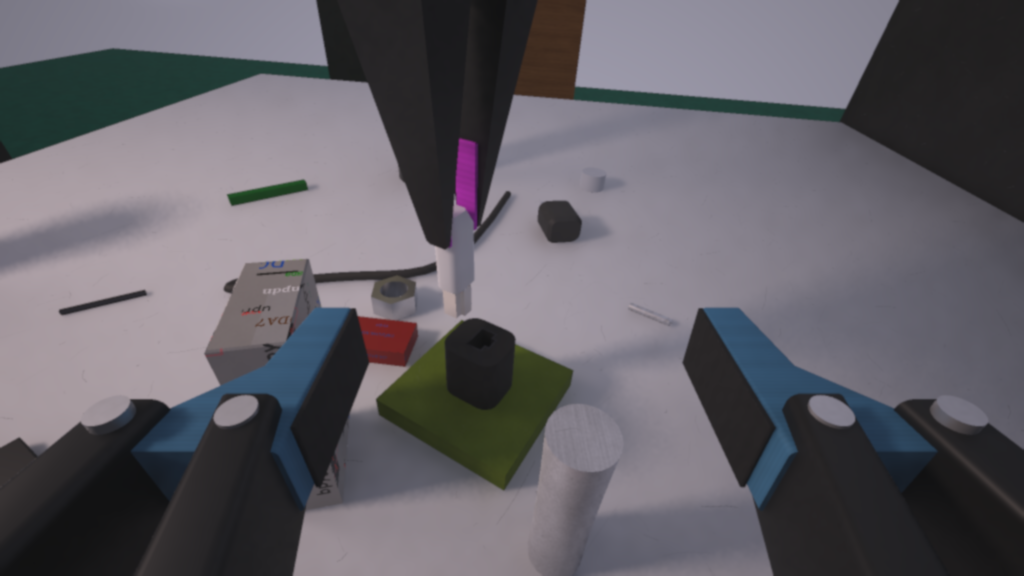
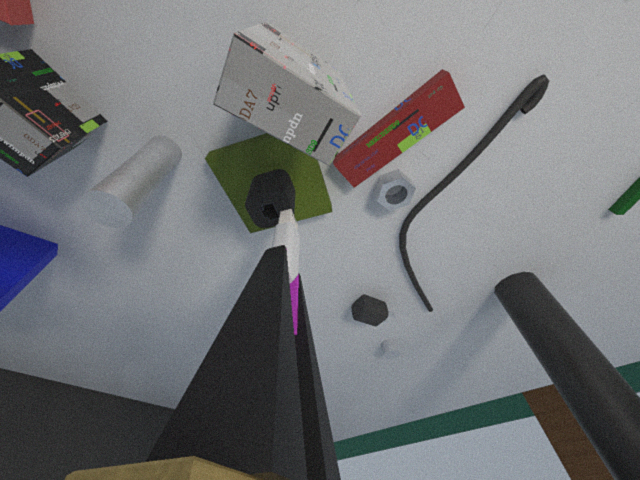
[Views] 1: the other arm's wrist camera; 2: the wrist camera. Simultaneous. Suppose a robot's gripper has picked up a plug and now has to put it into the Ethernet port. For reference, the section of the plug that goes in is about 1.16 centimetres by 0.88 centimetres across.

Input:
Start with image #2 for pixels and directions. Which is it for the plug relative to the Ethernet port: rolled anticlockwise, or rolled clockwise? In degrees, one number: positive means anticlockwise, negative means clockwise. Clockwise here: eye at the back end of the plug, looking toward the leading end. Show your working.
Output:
Across its leading end, its midline runs from (282, 219) to (296, 215)
Matched to the Ethernet port, that would run from (282, 219) to (296, 215)
So it's rolled about 0°
Final answer: 0
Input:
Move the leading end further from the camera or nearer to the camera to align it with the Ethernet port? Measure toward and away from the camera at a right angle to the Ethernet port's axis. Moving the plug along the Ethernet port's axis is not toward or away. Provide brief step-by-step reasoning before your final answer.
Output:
Image #2: leading end at (289, 217), Ethernet port at (271, 211)
Image #1: leading end at (458, 309), Ethernet port at (481, 339)
Let g be the gap along the axis, d the offset away from image #2's camera, and s the offset to the right in image #2
s ≈ 11.7 mm
In image #2 it looks 1.6 mm out along the axis: 0.58 g + 0.81 d - 0.05 s = 1.6
In image #1 it looks -10.7 mm across the axis (right is positive): 0.87 d - 0.5 s = -10.7
Solving: g = 11.6 mm, d = -5.6 mm
Final answer: Further
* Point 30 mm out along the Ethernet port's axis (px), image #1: (482, 286)
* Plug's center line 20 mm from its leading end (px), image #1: (456, 273)
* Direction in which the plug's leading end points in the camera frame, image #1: [-0.03, 0.78, 0.62]
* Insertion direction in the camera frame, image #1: [-0.06, 0.80, 0.59]
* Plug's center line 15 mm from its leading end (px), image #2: (287, 232)
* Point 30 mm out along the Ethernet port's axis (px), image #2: (265, 242)
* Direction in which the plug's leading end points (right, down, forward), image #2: [-0.03, -0.62, 0.78]
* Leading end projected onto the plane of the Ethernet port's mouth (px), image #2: (290, 207)
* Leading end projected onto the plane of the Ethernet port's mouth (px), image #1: (458, 327)
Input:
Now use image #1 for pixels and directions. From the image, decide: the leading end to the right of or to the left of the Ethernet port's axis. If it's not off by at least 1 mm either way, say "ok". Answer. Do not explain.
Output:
Left
